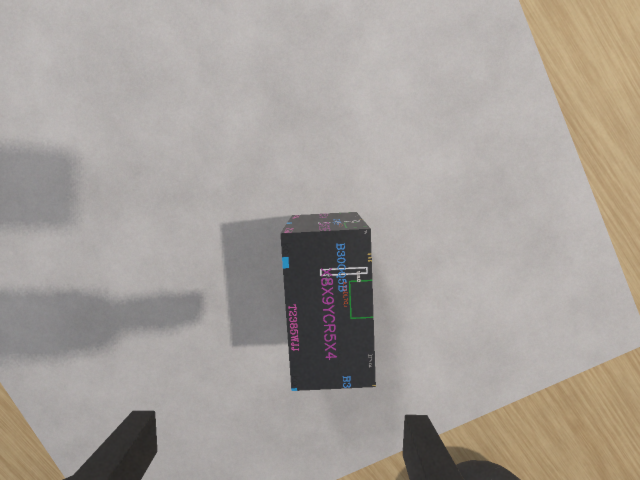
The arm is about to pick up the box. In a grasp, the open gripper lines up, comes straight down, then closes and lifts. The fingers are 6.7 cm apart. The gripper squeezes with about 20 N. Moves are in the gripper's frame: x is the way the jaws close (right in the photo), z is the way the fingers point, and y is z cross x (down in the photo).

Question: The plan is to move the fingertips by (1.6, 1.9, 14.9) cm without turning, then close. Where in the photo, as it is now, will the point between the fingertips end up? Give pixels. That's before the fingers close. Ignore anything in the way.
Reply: (328, 312)

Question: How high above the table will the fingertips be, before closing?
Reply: 3.2 cm

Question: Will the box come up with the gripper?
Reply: Yes
